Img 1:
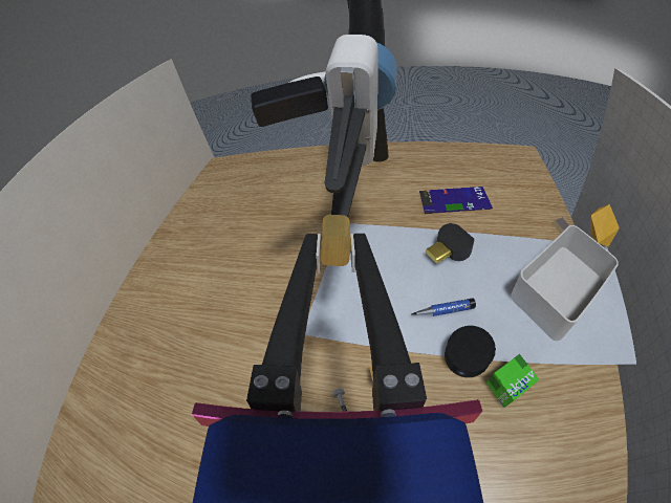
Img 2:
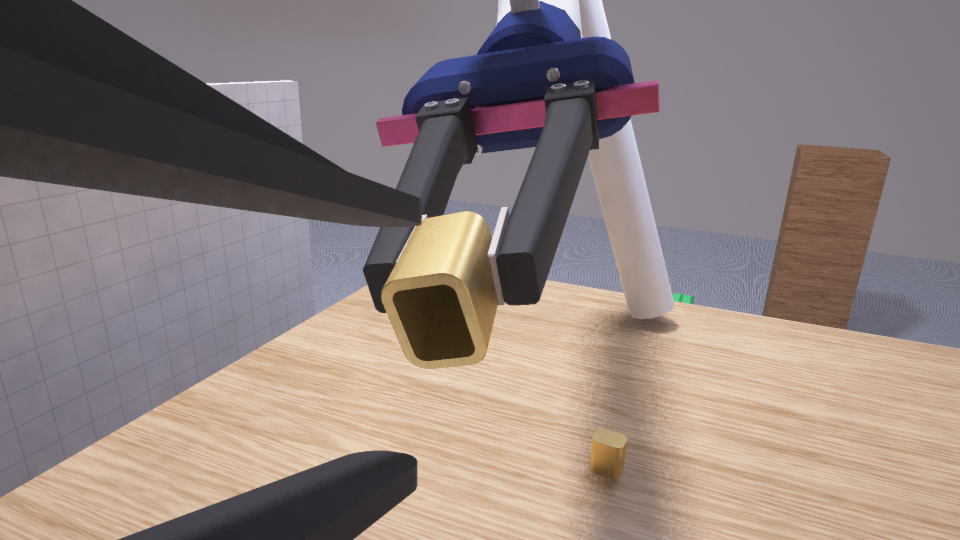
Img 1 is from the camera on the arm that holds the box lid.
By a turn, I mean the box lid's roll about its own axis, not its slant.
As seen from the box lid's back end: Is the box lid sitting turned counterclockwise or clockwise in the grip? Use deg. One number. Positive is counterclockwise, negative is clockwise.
-5
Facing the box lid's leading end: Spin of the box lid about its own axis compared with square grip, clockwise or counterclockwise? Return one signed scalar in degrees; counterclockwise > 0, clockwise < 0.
5
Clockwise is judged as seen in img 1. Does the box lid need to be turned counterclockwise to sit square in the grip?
Yes
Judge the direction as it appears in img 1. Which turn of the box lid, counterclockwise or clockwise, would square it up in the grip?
Counterclockwise
